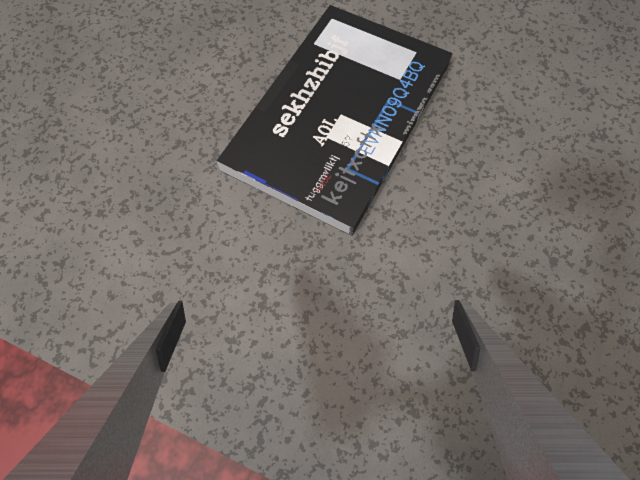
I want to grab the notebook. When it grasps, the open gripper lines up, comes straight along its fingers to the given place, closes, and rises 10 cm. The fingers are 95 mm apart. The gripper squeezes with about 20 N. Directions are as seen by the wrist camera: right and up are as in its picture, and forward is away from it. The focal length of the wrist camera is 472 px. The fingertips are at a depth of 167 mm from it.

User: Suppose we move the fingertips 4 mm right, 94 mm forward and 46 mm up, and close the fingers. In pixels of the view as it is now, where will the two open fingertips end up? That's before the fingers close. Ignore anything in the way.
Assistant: [240, 202] and [412, 202]

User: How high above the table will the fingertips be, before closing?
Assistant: 12 mm

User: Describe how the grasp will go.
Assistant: It slips out of the fingers as they lift.
